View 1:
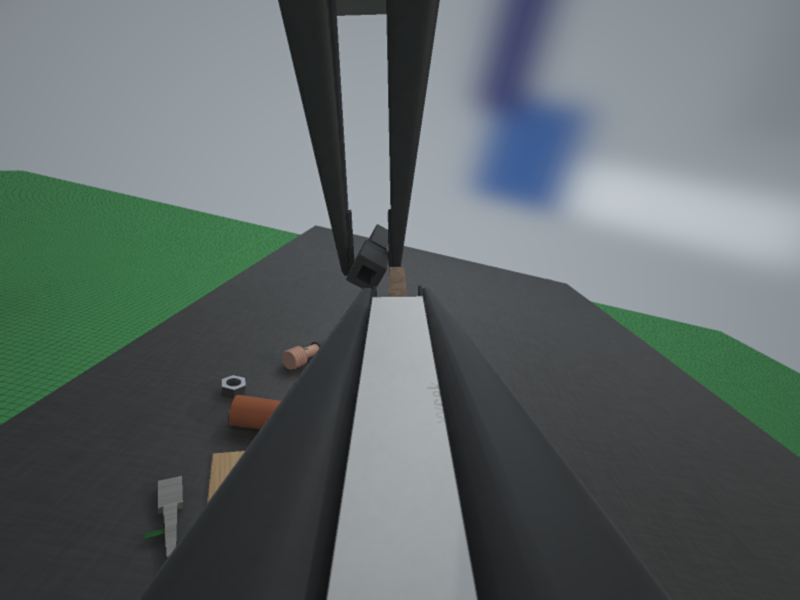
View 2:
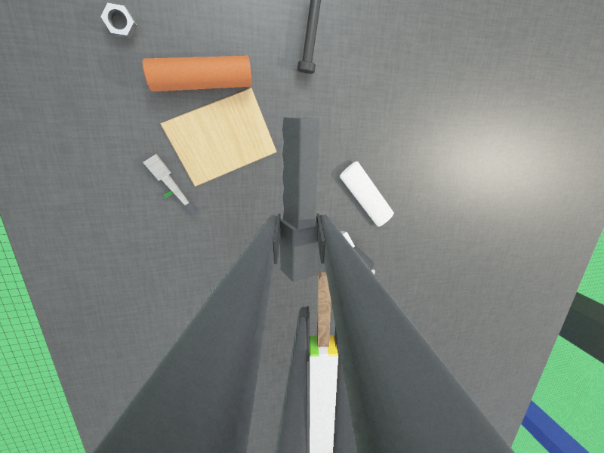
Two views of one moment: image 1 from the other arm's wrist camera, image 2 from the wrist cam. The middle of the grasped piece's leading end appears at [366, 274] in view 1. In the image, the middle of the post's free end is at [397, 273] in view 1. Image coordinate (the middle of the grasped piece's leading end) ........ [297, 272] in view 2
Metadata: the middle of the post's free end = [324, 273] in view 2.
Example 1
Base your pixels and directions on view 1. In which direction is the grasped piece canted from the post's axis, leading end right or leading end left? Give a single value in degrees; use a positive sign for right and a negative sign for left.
-2
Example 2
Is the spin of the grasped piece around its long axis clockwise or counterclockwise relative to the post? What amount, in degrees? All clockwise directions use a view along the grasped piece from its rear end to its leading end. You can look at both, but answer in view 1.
Counterclockwise, 30°
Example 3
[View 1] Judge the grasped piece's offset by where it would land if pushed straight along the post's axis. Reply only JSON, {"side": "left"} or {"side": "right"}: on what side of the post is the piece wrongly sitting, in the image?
{"side": "left"}
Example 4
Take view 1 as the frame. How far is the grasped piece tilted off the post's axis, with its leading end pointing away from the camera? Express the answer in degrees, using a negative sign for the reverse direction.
0
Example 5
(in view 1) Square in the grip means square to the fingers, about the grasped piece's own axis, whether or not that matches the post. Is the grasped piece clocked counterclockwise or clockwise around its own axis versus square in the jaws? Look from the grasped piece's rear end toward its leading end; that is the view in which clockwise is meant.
Counterclockwise
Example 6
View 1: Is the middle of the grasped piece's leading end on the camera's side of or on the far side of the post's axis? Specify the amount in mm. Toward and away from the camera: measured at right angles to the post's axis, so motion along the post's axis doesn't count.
Far side, 2.1 mm
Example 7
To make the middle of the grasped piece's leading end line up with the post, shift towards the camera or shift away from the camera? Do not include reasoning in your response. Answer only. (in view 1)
Towards
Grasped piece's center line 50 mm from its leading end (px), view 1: [376, 240]
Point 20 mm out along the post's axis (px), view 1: [396, 257]
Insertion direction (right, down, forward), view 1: [0.01, 0.38, -0.93]
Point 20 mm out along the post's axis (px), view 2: [326, 227]
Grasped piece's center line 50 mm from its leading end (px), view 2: [300, 143]
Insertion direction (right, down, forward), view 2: [0.01, 0.92, 0.38]
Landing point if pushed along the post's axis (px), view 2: [297, 273]
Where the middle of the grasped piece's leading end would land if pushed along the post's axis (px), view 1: [366, 275]
